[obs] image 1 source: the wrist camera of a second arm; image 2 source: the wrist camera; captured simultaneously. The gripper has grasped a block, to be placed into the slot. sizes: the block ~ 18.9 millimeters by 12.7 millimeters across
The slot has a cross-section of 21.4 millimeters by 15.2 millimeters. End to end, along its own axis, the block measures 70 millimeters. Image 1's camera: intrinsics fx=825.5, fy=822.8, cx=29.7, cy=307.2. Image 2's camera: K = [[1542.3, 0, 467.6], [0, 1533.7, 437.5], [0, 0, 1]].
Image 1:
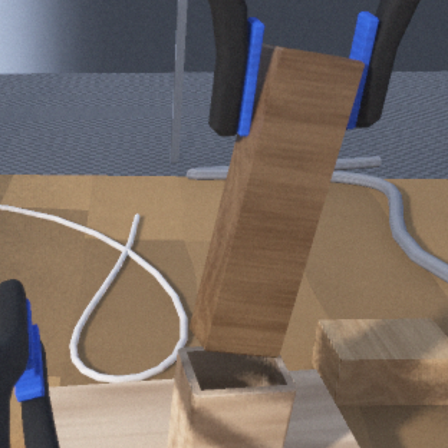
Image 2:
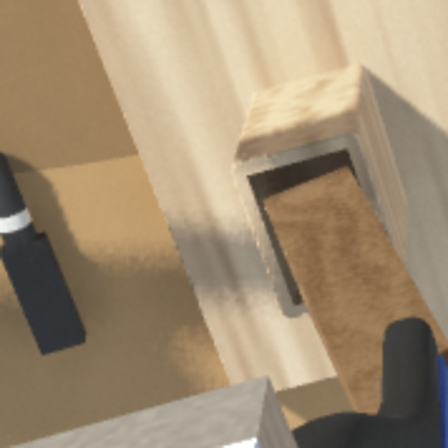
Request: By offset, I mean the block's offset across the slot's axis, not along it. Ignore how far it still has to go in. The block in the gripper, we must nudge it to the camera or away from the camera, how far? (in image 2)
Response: Away from the camera, 1.7 mm.
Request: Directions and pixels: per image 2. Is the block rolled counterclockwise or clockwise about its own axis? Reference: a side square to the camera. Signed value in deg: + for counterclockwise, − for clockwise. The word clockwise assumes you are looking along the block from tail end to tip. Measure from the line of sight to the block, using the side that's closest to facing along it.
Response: -5
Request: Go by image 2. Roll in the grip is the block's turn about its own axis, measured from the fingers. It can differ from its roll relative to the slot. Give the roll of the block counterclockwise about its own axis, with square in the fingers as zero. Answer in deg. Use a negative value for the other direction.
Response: 1
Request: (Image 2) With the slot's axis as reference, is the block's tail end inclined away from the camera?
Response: Yes
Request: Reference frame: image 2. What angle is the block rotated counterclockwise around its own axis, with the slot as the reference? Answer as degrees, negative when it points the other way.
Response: 1
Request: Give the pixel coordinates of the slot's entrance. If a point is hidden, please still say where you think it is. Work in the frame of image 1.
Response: (235, 367)
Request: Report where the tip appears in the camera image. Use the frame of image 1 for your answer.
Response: (232, 344)
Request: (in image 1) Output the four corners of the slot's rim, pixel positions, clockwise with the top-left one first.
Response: (186, 351), (268, 346), (287, 384), (200, 390)
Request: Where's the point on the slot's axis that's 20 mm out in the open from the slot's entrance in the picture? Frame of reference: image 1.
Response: (246, 302)
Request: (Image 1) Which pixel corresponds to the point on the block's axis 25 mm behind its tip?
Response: (258, 249)
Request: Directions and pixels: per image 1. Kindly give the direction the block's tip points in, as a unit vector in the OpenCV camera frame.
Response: [-0.16, 0.92, 0.36]
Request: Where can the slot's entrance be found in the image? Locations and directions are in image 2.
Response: (320, 229)
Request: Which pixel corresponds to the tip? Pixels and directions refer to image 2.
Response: (325, 235)
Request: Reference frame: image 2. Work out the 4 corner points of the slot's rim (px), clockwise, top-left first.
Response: (246, 175), (347, 148), (390, 280), (293, 306)
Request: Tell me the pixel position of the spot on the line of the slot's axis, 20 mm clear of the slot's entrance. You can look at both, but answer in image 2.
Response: (312, 284)
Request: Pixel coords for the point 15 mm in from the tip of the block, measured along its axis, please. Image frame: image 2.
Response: (351, 288)
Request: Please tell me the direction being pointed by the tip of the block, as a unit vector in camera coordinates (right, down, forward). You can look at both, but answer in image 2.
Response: [-0.31, -0.58, 0.76]
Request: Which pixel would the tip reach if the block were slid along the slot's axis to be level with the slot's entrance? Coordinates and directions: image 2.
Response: (327, 219)
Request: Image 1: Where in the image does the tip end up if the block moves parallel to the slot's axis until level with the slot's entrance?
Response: (229, 364)
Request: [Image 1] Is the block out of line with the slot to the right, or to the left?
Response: left
